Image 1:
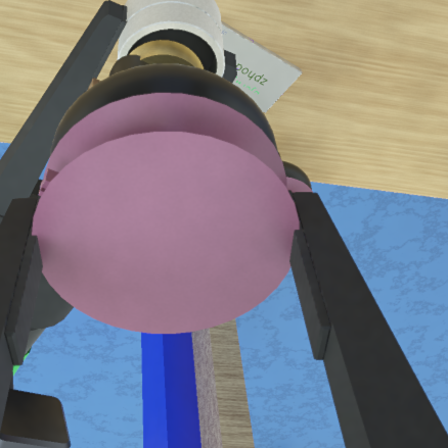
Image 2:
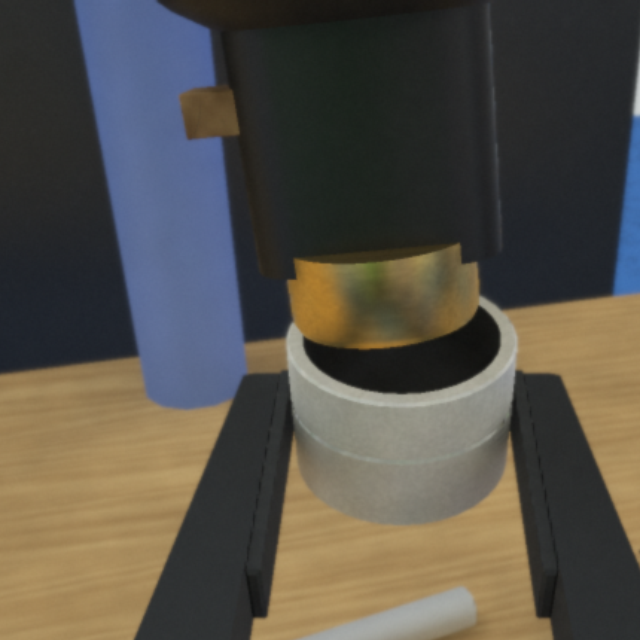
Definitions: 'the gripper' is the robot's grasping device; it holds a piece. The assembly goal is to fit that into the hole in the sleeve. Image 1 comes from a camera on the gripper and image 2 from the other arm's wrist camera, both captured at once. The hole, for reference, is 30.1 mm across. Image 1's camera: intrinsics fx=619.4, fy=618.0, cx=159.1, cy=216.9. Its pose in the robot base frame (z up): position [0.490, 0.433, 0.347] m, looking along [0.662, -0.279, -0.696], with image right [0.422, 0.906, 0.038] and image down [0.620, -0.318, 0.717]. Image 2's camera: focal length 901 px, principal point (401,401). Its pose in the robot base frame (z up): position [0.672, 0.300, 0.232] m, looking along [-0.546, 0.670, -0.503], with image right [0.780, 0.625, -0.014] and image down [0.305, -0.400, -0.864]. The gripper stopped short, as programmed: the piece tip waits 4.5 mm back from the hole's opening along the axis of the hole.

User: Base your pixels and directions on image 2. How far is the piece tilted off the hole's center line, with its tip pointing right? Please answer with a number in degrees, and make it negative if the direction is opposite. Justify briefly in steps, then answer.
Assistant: Tip at (387,315)
30 mm back along its center line: (363,103)
If it were straight, that would be at (384,114)
The difference has a component of 22.0 px left
At about 7.7 px/mm, that's 22.0 / 7.7 = 2.9 mm
Its back end leans asin(2.9 / 30) = 6° that way, so its tip points right
=> 6

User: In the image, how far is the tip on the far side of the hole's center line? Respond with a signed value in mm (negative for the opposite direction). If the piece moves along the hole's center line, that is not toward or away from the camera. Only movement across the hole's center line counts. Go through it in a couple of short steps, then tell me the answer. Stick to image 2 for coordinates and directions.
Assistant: Image 2: tip at (387,315), hole at (401,334)
Image 1: tip at (162,78), hole at (170,67)
Let g be the gap along the axis, d the offset away from image 2's camera, and s the offset to the right in image 2
s ≈ -2.2 mm
In image 2 it looks 2.7 mm out along the axis: 0.84 g + 0.55 d + 0.01 s = 2.7
In image 1 it looks 3.4 mm out along the axis: 0.63 g - 0.69 d + 0.35 s = 3.4
Solving: g = 4.5 mm, d = -1.9 mm
=> -1.9

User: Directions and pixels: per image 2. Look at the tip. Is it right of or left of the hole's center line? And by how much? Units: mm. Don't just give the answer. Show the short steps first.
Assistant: Tip at (387,315), hole at (401,334)
Gap along the axis ≈ 4.5 mm
Pushed straight in, it lands at (387,341)
Its miss has a component of 14.4 px left
Scale that way ≈ 6.63 px/mm
Offset = 14.4 / 6.63 = 2.2 mm
=> Left, 2.2 mm

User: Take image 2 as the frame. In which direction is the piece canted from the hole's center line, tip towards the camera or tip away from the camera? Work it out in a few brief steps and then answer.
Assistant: If it were straight, the piece would be seen about 58° from end-on
It's seen about 71° from end-on
Its back end leans 71 - 58 = 13° away from the camera, so its tip points towards the camera
=> Towards
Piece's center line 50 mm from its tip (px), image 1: (164,165)
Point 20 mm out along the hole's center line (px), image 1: (171,110)
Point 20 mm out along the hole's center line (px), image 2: (401,213)
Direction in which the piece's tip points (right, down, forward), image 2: [0.10, 0.91, 0.41]
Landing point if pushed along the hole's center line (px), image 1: (162,69)

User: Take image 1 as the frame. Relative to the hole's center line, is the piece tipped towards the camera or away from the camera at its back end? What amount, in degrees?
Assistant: Towards, 14°

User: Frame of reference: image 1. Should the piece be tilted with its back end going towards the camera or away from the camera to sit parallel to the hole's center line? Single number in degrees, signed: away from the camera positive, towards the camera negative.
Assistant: 14
